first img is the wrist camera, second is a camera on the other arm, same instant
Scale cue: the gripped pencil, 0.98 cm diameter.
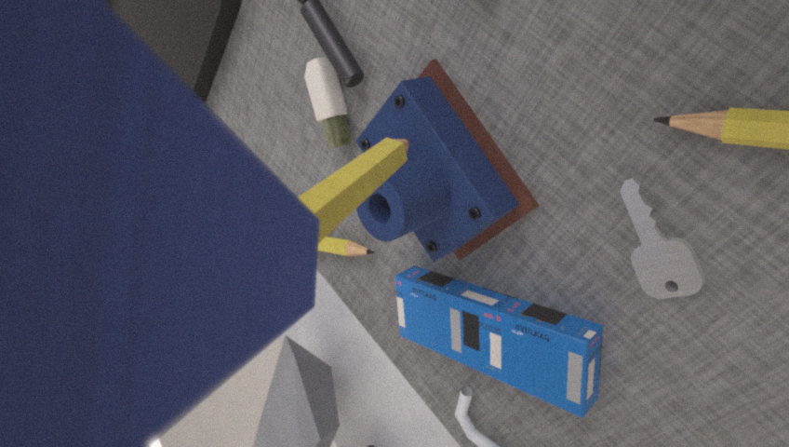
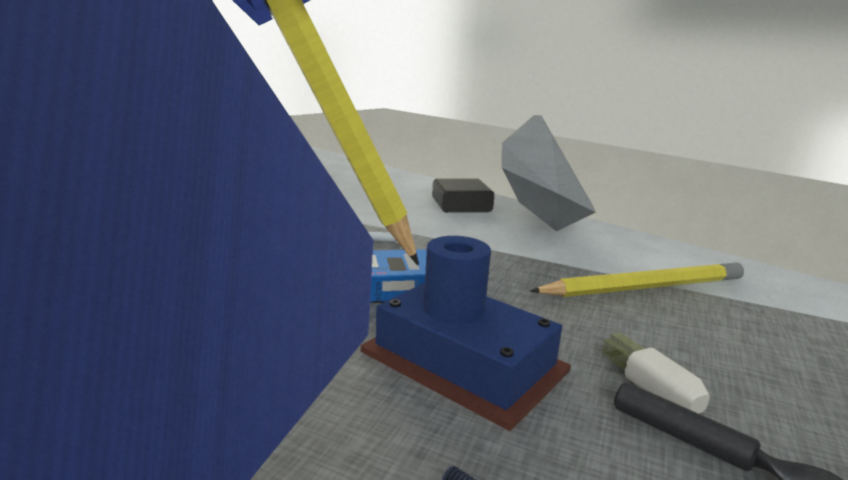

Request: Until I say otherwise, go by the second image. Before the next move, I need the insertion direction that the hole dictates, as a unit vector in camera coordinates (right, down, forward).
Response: [-0.05, 0.93, 0.35]
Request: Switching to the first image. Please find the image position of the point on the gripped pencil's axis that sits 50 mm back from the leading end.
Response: (351, 186)
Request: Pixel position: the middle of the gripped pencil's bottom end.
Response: (407, 140)
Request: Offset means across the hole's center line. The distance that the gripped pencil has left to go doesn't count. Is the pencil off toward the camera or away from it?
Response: toward
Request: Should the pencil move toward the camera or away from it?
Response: away
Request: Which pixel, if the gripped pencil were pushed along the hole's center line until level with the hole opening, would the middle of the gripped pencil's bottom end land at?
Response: (418, 138)
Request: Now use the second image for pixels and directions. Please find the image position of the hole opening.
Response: (459, 246)
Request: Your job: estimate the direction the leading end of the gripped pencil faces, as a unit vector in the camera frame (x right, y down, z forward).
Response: [0.41, 0.82, 0.40]
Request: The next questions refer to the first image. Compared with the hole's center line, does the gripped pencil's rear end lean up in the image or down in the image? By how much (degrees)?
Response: down, 9°
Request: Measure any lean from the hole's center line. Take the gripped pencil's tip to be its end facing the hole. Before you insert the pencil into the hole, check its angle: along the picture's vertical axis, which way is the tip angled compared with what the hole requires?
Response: Up
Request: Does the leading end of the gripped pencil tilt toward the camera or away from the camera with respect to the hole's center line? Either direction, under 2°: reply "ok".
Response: away
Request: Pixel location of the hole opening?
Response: (378, 209)
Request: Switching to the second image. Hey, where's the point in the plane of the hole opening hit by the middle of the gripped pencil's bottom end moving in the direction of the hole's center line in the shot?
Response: (417, 277)
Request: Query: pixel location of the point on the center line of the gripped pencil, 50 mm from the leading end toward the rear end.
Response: (349, 129)
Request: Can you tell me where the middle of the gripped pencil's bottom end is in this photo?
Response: (418, 264)
